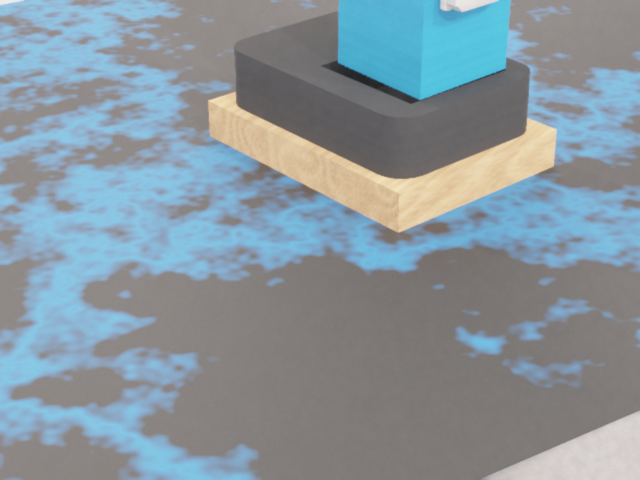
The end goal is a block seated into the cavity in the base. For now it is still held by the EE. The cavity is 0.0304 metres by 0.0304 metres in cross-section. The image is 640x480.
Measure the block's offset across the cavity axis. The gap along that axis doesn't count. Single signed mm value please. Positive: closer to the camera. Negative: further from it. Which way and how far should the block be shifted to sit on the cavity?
-1.5

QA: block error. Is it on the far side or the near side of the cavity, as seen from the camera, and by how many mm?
Near side, 1.5 mm

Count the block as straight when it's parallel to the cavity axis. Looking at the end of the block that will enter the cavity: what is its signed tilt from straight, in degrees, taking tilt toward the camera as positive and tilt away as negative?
-2°

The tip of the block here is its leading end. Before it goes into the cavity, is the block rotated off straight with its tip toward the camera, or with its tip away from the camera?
It's rotated with its tip away from the camera.

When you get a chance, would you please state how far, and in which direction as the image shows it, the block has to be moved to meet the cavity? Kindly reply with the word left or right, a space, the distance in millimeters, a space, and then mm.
left 1.9 mm

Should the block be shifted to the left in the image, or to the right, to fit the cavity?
It should be shifted to the left.

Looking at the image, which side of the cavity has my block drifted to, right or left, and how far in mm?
Right, 1.9 mm
